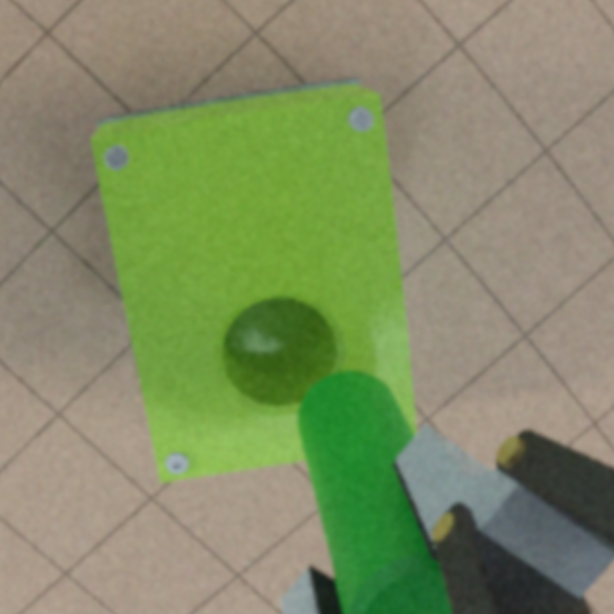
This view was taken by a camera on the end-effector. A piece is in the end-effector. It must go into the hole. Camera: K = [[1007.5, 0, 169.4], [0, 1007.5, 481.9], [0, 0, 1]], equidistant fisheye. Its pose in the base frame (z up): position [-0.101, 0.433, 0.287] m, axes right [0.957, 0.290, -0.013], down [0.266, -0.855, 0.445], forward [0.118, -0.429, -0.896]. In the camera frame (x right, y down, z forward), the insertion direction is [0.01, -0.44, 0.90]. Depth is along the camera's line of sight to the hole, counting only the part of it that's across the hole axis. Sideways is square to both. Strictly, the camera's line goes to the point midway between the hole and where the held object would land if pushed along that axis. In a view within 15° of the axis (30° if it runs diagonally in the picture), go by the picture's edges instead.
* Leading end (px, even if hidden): [347, 415]
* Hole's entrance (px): [280, 355]
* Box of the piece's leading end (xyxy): [304, 375, 389, 455]
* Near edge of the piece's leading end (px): [335, 377]
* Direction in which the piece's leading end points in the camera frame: [0.01, -0.44, 0.90]
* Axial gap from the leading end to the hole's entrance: 19.6 mm
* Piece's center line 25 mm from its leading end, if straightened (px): [363, 459]
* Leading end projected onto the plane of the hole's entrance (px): [336, 386]
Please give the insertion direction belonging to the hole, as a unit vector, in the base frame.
[0.00, 0.00, -1.00]
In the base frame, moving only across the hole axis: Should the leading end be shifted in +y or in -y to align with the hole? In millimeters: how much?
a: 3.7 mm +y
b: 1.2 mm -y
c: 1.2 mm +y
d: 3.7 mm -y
a
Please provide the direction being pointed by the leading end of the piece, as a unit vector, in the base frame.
[0.00, 0.00, -1.00]
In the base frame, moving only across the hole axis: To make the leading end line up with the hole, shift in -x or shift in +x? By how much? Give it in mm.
16.8 mm -x
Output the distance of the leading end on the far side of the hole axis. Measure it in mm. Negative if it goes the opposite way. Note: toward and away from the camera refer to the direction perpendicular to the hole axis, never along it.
+13.1
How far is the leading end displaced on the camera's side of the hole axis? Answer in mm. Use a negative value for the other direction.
-13.1
